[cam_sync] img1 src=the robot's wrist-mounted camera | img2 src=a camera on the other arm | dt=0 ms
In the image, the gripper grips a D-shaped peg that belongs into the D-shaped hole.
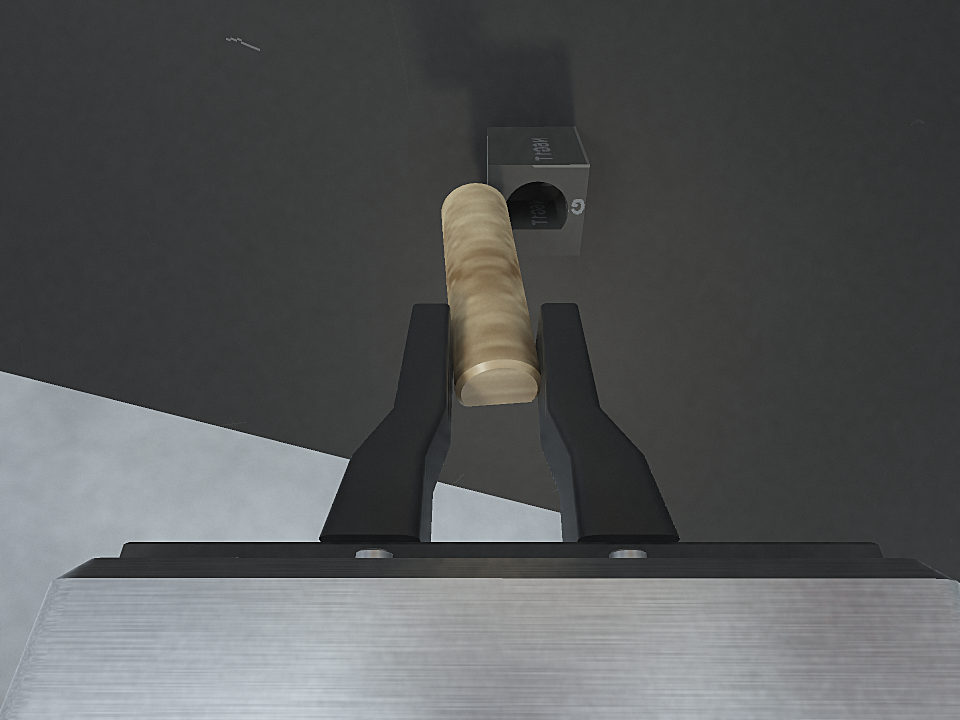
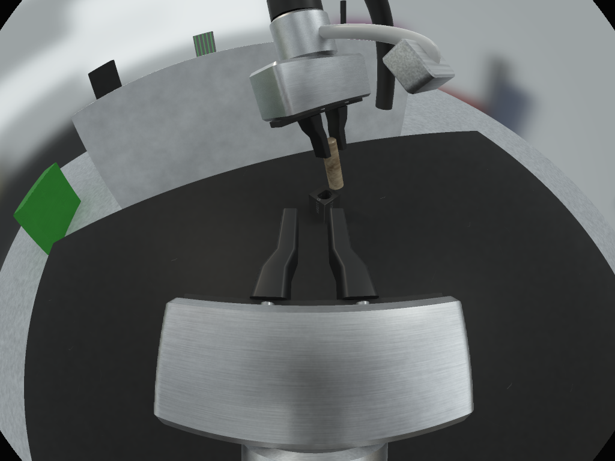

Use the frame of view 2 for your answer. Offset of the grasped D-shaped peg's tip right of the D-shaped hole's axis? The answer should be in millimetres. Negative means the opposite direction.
14
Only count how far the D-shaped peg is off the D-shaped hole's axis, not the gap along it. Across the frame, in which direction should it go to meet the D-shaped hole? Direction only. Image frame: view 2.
left
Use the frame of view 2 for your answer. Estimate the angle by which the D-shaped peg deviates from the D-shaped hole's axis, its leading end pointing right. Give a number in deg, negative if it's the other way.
11
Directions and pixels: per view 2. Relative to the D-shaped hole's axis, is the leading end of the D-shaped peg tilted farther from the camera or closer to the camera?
closer
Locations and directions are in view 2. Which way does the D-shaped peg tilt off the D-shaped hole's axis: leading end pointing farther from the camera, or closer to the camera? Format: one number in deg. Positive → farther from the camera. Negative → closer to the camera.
-3
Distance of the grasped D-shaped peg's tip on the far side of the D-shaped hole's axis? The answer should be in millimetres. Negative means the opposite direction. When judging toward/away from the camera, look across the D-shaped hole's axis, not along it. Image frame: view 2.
10
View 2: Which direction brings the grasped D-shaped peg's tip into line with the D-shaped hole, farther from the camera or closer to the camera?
closer
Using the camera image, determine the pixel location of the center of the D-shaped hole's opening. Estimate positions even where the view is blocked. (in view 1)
[536, 212]
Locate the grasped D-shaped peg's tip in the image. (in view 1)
[474, 209]
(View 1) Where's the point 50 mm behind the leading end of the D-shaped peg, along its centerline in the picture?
[493, 348]
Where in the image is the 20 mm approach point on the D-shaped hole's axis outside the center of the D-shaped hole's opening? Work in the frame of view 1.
[541, 247]
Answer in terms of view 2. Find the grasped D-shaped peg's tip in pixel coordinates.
[336, 186]
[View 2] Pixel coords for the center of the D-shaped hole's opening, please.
[324, 194]
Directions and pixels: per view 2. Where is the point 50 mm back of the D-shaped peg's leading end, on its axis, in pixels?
[329, 149]
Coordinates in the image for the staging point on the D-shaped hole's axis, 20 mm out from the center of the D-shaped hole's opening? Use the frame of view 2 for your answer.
[324, 181]
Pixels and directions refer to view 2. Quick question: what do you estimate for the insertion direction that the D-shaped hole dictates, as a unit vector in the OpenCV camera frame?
[0.04, 0.65, 0.76]
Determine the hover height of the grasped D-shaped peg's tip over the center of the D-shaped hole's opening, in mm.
5 mm
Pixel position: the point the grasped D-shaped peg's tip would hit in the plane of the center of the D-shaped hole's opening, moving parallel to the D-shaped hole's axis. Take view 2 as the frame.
[336, 189]
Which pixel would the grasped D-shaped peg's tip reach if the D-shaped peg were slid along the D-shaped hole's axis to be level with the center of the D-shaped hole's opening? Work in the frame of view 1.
[474, 201]
